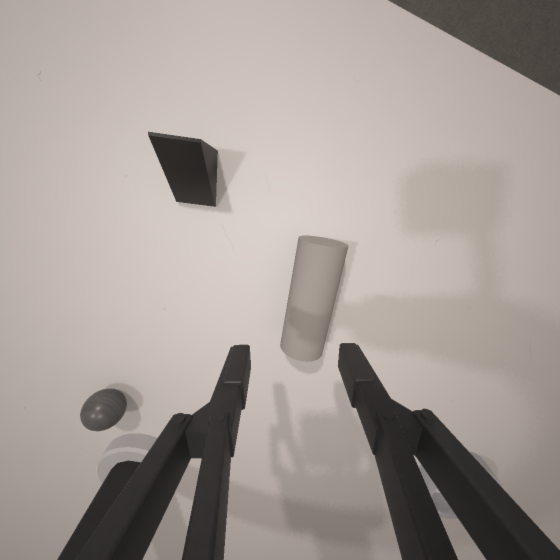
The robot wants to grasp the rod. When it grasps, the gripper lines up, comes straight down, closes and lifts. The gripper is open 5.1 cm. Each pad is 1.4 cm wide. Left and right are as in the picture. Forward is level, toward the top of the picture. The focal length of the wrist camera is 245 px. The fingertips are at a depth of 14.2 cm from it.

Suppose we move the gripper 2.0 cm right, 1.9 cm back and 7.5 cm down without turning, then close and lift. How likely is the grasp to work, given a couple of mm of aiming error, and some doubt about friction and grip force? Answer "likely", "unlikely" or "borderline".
borderline

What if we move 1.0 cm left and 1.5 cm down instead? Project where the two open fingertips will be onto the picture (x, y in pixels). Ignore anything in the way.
[237, 342] and [317, 340]

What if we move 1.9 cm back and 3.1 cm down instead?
[256, 350] and [326, 349]
